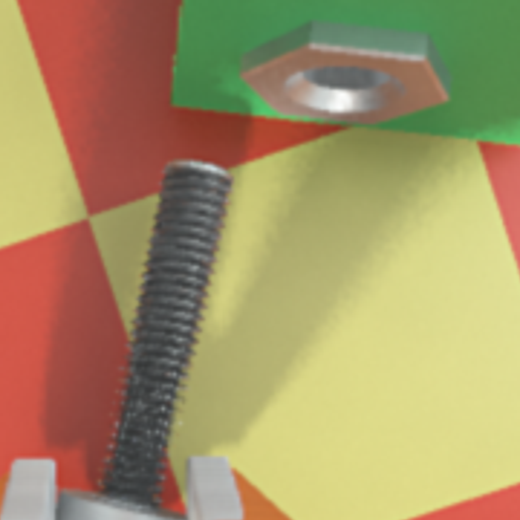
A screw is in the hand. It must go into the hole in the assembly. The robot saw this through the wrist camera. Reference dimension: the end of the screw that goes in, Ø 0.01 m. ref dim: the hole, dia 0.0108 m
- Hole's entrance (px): (343, 90)
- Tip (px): (200, 171)
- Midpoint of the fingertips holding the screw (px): (120, 488)
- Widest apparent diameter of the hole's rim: 88 px
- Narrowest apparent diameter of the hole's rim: 33 px
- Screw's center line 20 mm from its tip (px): (168, 317)
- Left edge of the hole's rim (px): (300, 87)
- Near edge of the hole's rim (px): (349, 73)
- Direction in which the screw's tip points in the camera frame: [0.21, -0.98, -0.04]
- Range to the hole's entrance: 13.0 cm
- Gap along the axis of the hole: 0.0094 m
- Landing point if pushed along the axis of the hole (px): (208, 102)
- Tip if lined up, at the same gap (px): (334, 165)
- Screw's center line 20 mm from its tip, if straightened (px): (182, 319)
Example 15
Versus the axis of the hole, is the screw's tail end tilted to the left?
Yes
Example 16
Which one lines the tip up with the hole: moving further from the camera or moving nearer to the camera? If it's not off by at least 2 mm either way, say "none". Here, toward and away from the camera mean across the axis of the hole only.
Nearer
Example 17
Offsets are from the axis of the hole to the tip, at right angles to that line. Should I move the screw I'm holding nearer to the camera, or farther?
I should move it nearer.
